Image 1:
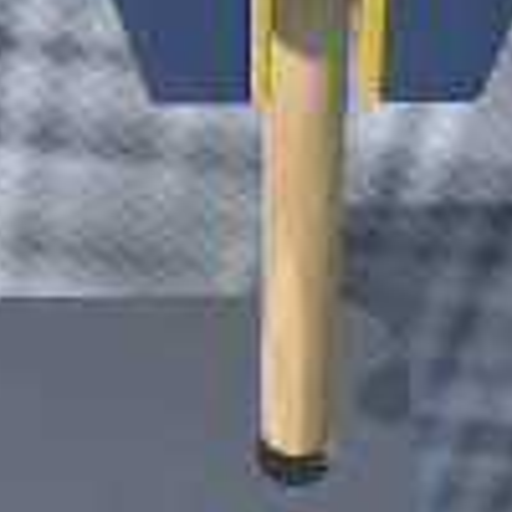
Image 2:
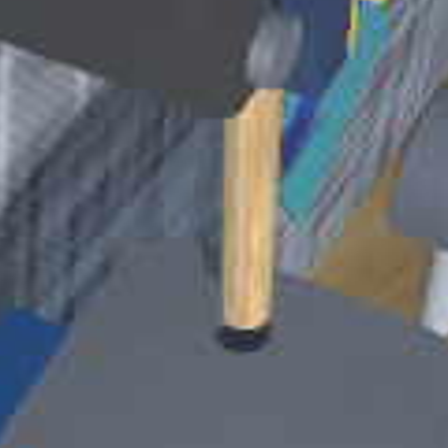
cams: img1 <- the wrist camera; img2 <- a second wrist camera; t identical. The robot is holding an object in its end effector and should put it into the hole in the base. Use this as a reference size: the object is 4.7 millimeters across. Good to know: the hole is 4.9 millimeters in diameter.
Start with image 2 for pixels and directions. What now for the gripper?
It's lined up and straight, so slide it straight in.

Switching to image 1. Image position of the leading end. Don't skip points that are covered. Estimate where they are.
[296, 426]

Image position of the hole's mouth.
[296, 453]

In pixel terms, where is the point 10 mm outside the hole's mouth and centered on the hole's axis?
[298, 360]

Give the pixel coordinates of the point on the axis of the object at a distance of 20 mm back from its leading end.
[302, 224]

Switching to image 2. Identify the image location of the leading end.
[244, 309]

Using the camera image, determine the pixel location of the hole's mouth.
[243, 329]

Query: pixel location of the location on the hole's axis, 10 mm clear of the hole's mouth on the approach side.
[245, 261]

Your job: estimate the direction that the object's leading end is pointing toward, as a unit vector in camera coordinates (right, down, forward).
[0.01, 0.63, 0.78]

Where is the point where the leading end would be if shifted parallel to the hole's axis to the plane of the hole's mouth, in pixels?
[243, 329]

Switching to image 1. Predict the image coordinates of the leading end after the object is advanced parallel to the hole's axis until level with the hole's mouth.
[296, 454]

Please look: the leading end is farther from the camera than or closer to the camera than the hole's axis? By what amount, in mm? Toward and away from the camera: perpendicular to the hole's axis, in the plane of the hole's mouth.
0.1 mm closer
